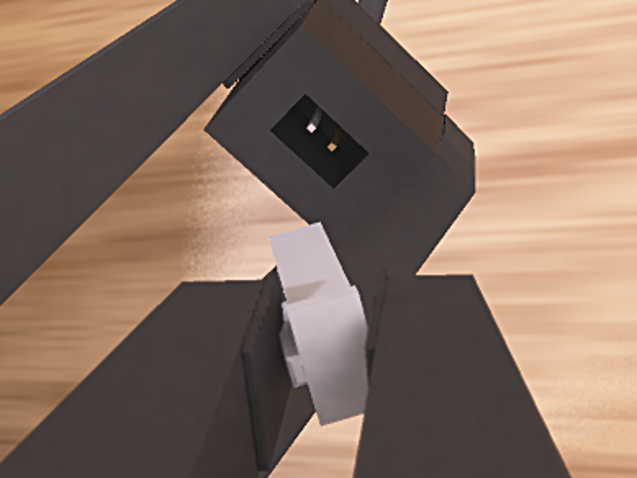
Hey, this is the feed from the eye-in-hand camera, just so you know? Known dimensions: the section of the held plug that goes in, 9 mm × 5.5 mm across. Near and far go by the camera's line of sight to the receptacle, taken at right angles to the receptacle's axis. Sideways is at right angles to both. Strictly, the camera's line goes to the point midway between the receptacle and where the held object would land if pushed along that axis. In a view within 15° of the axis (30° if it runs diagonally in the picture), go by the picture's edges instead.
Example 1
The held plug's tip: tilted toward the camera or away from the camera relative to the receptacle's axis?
away
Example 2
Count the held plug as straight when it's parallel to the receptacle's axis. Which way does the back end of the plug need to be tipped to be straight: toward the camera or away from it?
The back end needs to be tipped away from the camera.
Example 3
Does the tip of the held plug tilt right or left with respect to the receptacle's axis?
left
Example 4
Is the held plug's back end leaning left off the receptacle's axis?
no
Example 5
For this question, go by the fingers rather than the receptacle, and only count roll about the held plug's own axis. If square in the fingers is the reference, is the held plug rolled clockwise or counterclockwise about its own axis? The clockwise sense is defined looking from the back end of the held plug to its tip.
counterclockwise
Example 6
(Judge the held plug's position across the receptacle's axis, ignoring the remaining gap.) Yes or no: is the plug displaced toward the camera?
No
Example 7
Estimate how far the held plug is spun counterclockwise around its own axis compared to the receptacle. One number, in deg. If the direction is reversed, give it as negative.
-33
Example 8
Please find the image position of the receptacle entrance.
(319, 142)
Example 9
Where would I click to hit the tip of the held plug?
(305, 269)
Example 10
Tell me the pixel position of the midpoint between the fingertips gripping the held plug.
(334, 327)
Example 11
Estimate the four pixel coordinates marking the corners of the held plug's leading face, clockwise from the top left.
(267, 235), (319, 221), (341, 301), (291, 316)
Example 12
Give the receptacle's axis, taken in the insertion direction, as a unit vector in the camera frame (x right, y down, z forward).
[0.06, -0.46, 0.89]
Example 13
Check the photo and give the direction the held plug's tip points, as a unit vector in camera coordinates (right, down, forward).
[-0.19, -0.31, 0.93]
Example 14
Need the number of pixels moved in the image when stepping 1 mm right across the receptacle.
9.5
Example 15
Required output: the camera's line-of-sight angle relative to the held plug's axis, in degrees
16°
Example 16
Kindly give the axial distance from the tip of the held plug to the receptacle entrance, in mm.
9.7 mm
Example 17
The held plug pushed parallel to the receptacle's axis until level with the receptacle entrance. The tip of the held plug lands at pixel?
(318, 232)
